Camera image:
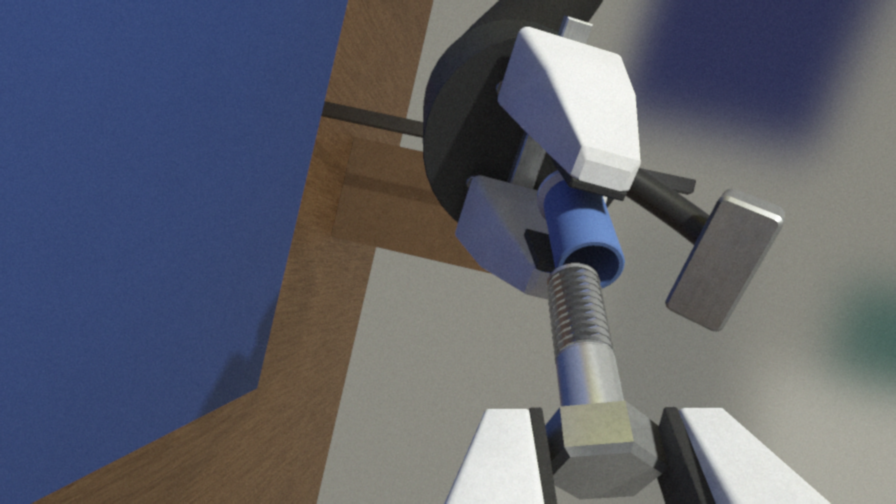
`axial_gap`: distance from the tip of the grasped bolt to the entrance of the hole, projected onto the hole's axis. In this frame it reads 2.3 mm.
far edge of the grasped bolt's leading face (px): x=576, y=296
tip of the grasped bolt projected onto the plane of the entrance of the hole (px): x=570, y=273

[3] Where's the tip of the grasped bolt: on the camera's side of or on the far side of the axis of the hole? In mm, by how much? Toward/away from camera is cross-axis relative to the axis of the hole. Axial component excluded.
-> far side, 0.5 mm
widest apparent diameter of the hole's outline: 58 px
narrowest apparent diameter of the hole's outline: 42 px
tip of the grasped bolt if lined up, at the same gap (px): x=592, y=274

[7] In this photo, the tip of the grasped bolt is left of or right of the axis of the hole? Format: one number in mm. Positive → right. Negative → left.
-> -4.6

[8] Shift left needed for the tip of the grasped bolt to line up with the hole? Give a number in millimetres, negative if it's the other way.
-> -4.6
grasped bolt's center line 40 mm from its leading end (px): x=598, y=445
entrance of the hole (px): x=590, y=267

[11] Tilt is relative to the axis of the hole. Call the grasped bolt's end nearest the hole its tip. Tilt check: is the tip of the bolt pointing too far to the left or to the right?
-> right

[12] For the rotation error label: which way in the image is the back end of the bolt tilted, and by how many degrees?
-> Left, 3°
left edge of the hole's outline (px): x=562, y=274
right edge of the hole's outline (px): x=618, y=261

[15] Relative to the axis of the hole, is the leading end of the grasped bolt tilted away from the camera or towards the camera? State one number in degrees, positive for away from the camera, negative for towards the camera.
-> -5
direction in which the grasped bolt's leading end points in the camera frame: [0.04, -0.69, 0.72]
